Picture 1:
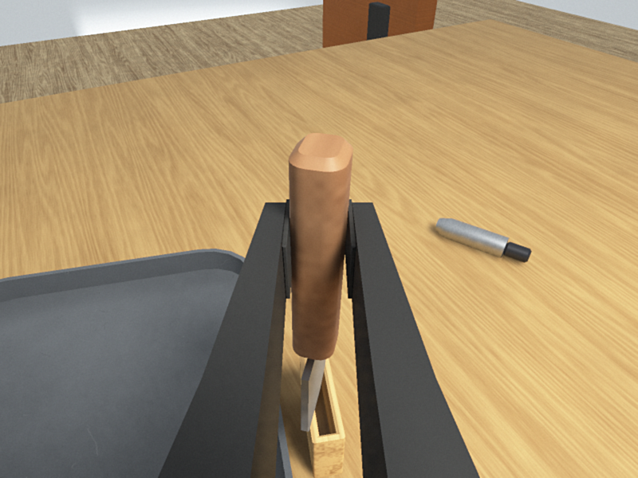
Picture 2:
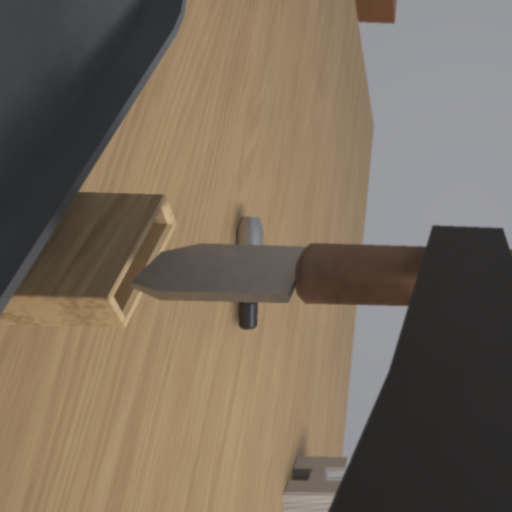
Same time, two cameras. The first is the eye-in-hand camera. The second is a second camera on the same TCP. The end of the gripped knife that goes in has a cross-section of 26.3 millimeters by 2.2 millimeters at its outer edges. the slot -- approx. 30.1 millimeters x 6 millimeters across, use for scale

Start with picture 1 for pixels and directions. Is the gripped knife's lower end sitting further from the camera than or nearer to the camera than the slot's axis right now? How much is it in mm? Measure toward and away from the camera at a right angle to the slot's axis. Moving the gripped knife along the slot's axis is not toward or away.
7 mm nearer

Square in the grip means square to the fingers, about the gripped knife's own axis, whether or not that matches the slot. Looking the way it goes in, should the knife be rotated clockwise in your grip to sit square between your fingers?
No

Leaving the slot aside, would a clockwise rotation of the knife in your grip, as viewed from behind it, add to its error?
Yes

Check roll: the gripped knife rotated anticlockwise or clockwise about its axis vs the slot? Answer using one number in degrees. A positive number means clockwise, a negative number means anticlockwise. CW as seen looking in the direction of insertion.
22

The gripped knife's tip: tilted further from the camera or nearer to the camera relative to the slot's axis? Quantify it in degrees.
2° nearer

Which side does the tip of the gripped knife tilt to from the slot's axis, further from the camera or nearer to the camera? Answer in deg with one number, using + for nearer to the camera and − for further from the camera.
2

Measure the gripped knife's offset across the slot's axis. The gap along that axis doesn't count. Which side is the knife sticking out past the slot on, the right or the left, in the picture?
left

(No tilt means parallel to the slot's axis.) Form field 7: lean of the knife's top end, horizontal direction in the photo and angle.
Right, 2°

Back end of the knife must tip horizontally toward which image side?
Left
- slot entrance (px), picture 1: [320, 393]
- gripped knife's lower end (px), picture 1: [313, 407]
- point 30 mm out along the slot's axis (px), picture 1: [320, 344]
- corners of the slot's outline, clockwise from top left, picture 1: [306, 360], [321, 358], [336, 431], [319, 434]
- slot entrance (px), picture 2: [146, 256]
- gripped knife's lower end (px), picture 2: [146, 268]
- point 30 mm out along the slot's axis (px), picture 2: [268, 259]
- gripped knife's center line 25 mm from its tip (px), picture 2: [255, 271]
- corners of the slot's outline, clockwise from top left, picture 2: [164, 207], [170, 224], [125, 312], [116, 295]
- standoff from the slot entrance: 4 mm
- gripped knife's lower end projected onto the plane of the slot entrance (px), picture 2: [129, 267]
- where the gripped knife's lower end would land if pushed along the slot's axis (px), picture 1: [313, 412]

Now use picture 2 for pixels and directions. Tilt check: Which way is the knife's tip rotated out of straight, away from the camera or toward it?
The tip is rotated 2° toward the camera.
